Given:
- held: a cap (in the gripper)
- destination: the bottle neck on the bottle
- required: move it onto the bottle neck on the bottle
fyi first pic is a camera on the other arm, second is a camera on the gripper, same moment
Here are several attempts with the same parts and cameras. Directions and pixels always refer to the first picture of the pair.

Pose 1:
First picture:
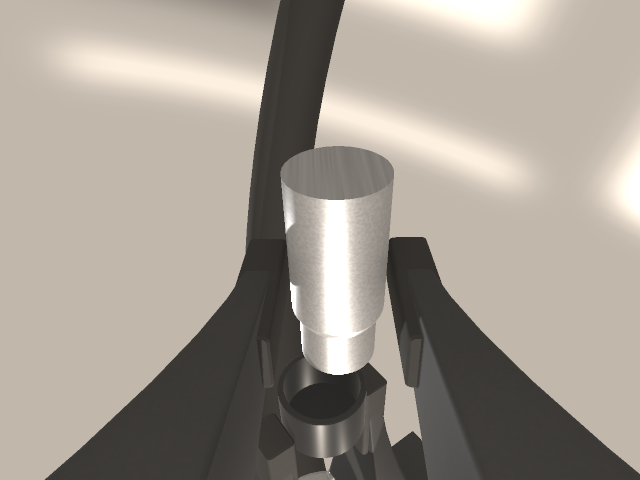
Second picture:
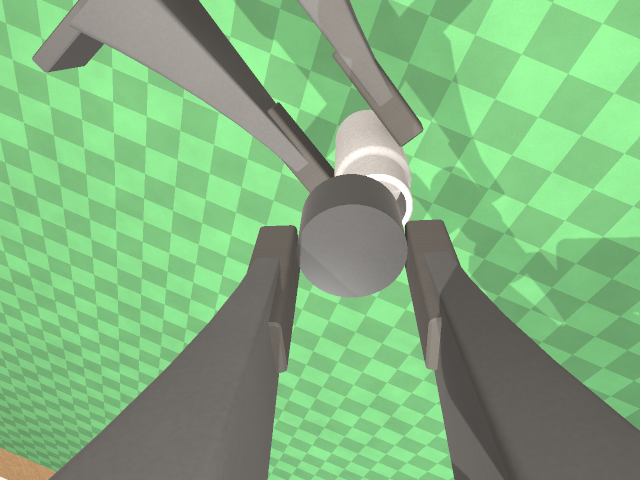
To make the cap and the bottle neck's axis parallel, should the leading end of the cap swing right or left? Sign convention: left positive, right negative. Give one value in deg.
0

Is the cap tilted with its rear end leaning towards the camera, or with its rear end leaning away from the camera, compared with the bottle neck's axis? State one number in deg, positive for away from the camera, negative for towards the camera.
0
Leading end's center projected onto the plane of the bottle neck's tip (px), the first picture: [321, 362]
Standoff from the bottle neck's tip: 9.8 mm

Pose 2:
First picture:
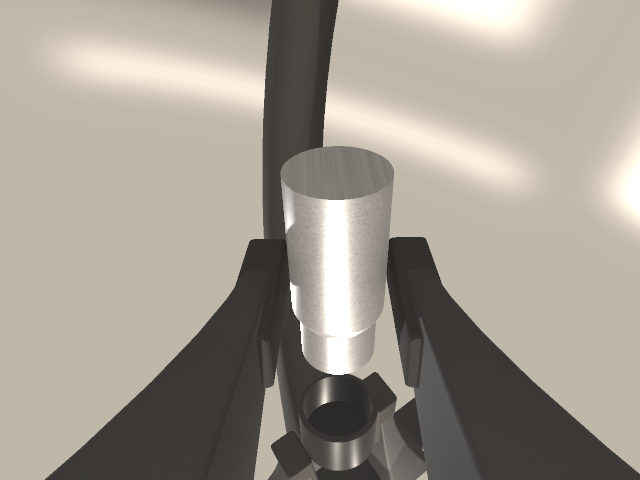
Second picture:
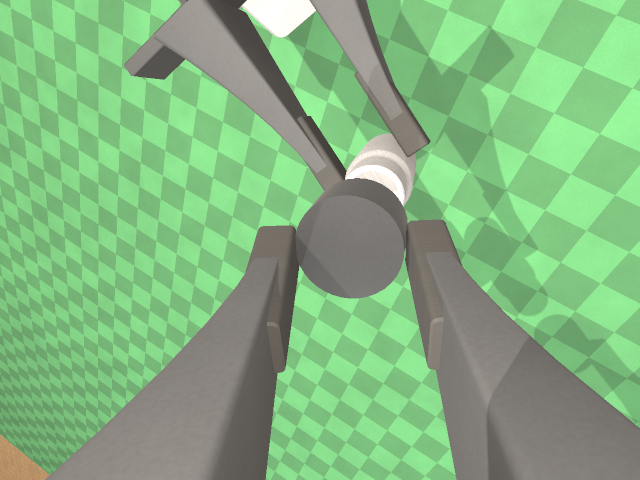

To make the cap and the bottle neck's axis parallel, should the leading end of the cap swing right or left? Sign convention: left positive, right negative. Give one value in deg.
0

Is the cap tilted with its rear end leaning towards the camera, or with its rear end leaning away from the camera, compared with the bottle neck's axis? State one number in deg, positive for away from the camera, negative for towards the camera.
0
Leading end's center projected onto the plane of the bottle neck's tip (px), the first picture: [337, 346]
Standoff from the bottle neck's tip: 29.1 mm

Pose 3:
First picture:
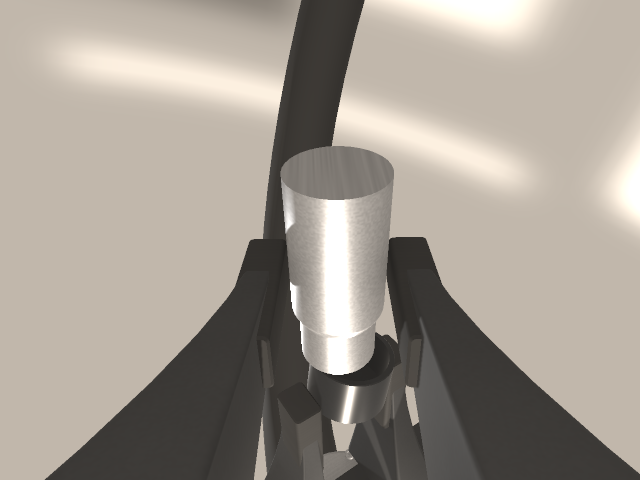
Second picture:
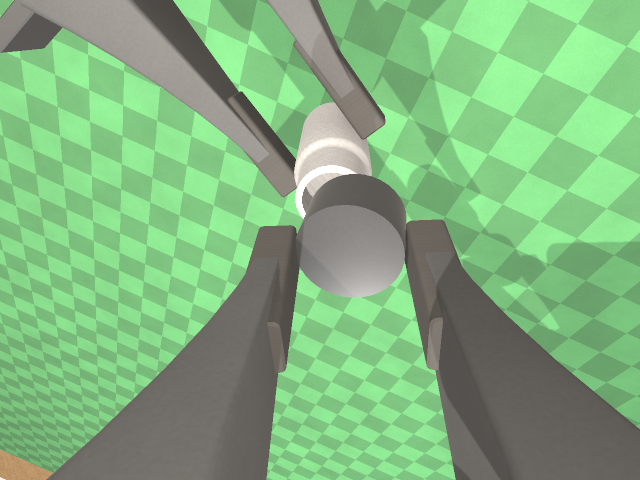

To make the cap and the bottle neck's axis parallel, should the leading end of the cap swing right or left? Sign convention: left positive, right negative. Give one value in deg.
+7

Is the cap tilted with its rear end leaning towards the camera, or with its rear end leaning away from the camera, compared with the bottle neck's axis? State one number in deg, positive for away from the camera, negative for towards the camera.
-5
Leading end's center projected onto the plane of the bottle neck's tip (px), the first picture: [353, 333]
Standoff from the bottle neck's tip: 8.8 mm
